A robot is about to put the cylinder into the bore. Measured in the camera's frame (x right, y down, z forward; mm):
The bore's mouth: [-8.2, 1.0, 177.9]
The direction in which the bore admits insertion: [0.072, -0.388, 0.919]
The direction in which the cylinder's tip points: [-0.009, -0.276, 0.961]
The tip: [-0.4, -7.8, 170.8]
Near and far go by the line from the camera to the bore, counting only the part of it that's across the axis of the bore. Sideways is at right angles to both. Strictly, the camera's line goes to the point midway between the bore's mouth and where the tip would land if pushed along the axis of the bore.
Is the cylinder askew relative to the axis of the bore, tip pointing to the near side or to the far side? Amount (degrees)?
Far side, 8°

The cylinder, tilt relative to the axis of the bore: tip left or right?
Left

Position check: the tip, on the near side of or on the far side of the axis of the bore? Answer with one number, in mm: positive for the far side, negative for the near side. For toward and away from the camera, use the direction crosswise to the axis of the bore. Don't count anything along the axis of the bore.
-12.4

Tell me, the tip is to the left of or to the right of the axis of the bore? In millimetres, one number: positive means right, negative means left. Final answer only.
+5.2
